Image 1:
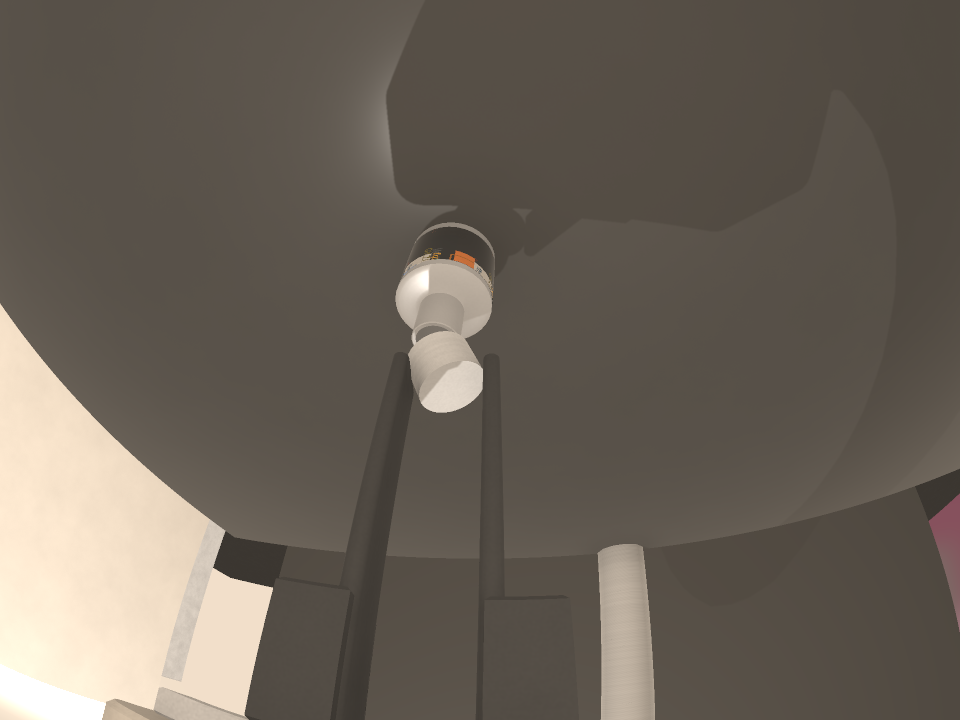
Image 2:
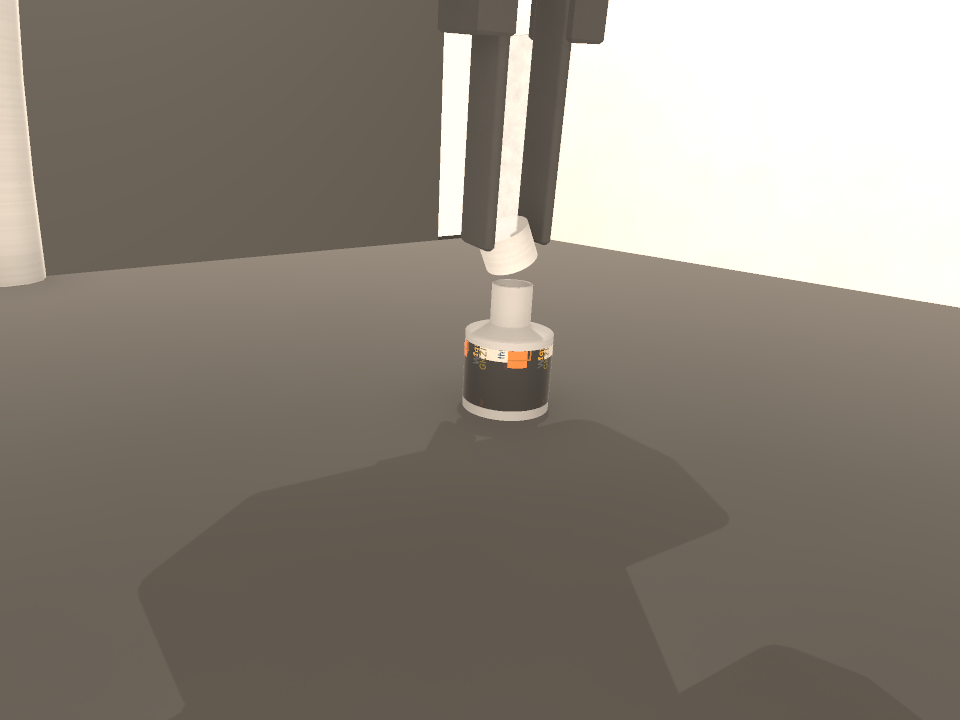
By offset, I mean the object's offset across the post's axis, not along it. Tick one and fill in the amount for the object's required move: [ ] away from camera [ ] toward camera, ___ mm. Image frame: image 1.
Away from camera, 1.8 mm
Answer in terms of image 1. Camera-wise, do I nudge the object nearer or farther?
farther
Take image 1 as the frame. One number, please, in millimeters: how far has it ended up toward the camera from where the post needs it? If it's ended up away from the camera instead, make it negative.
+1.8 mm
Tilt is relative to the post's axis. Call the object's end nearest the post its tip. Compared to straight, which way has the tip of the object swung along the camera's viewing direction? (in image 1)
Away from the camera
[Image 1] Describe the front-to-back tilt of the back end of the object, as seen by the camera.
Leaning toward the camera
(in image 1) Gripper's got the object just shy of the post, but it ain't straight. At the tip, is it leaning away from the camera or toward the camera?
Away
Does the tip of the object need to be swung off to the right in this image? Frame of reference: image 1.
Yes.
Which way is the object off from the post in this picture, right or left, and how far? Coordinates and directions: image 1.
Right, 1.7 mm
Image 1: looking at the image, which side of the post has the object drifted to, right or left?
right
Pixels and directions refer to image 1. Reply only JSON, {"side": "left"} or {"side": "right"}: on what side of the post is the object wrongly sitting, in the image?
{"side": "right"}
